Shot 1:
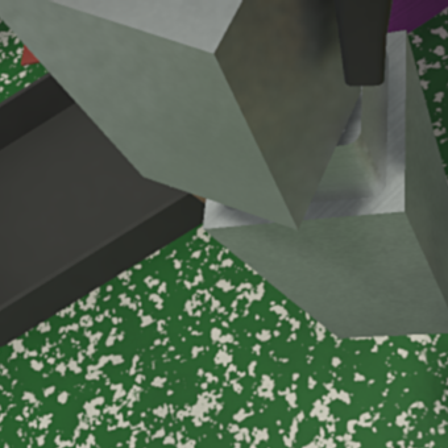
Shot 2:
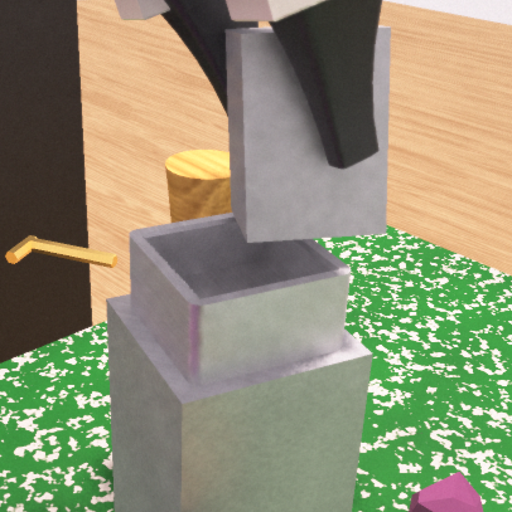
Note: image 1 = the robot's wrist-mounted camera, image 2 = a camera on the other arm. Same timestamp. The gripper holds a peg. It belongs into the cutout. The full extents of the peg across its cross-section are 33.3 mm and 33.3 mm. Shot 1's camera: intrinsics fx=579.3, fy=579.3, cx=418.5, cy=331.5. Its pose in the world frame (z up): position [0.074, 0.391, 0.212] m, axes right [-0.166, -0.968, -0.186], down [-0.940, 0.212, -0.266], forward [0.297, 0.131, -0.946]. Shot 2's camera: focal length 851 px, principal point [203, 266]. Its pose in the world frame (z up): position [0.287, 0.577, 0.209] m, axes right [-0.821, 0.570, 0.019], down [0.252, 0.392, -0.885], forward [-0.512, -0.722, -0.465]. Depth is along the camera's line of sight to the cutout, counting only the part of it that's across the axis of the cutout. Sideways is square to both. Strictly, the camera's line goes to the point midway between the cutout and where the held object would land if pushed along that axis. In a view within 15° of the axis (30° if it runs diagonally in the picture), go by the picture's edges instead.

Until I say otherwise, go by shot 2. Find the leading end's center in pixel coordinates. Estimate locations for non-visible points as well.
[303, 221]

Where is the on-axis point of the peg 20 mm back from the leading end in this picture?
[302, 143]

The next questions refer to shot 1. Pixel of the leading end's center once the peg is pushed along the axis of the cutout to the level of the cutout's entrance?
[264, 145]

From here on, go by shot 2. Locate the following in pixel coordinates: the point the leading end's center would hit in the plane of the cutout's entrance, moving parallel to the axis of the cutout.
[302, 237]

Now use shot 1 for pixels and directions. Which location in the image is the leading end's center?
[254, 132]

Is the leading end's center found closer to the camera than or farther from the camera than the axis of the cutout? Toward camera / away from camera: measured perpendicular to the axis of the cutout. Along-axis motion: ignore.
Closer

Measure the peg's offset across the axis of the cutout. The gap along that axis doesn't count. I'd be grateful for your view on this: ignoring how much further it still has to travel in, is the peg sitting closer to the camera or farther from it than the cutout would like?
closer

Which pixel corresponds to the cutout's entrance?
[269, 68]

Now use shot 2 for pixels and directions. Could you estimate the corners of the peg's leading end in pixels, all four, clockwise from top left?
[231, 209], [351, 202], [386, 233], [247, 242]

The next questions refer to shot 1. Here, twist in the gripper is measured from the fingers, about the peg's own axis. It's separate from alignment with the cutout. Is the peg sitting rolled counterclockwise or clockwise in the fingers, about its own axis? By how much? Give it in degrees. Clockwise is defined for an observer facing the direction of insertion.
20 deg clockwise

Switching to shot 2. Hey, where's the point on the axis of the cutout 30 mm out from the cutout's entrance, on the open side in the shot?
[240, 135]

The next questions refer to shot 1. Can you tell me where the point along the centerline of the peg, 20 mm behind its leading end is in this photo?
[222, 63]

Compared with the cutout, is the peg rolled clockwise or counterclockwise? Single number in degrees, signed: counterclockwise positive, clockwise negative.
-20

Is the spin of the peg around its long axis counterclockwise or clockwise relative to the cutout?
Clockwise

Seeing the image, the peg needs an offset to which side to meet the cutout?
The right

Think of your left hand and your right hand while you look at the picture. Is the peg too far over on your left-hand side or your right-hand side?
It's too far over on the left-hand side.

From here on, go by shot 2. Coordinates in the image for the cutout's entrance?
[236, 250]

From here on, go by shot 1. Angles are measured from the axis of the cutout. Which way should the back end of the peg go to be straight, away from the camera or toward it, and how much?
Away from the camera, 7 degrees.

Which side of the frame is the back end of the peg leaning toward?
Right

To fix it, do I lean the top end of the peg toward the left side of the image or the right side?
Left side

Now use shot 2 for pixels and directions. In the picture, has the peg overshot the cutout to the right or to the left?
It has overshot to the right.

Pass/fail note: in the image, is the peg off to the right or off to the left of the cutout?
Off to the right
